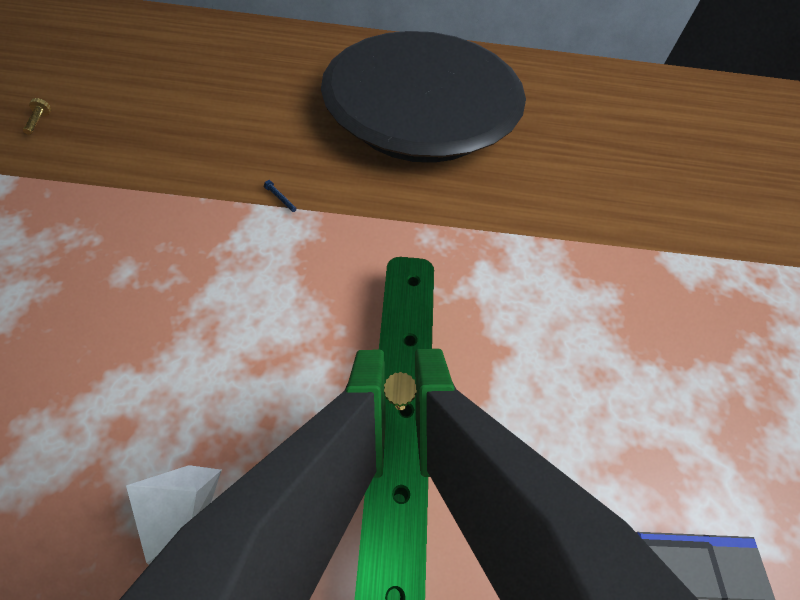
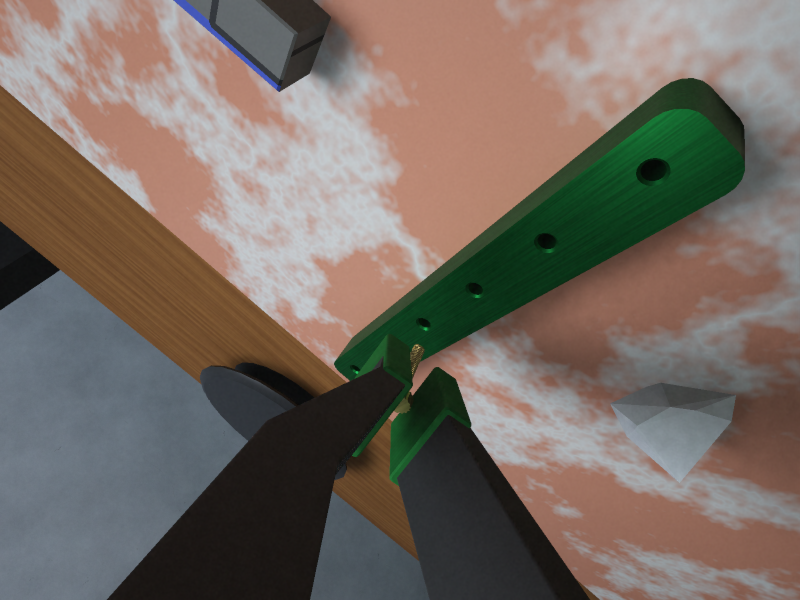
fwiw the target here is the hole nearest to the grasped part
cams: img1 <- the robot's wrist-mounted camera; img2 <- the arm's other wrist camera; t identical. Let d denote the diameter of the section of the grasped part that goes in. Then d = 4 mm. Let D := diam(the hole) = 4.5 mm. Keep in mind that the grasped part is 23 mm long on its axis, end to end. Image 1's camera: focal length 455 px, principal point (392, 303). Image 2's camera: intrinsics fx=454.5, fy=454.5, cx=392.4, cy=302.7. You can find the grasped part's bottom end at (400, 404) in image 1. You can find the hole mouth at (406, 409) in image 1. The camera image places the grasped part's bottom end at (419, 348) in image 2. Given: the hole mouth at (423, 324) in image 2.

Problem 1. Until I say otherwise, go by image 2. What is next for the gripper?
Swing the grasped part's tail end 5 degrees left and 7 degrees away from the camera, pivoting on its leading end. Shift the grasped part 2.9 mm left and 1.1 mm away from the camera. Then slide it straight in.
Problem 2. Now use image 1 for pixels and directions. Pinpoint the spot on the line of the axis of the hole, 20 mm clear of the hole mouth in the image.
(410, 389)
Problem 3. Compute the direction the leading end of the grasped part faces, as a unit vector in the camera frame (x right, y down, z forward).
[0.02, 0.41, 0.91]
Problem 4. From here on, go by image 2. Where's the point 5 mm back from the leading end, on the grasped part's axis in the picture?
(414, 359)
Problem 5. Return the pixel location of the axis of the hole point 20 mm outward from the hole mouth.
(397, 367)
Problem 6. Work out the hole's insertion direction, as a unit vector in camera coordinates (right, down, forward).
[0.46, -0.65, 0.60]
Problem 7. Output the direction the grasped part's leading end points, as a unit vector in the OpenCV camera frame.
[0.35, -0.63, 0.70]
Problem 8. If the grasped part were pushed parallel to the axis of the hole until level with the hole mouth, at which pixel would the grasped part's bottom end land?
(432, 327)
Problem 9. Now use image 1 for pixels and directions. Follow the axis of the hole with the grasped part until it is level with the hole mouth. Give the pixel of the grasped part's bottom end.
(398, 414)
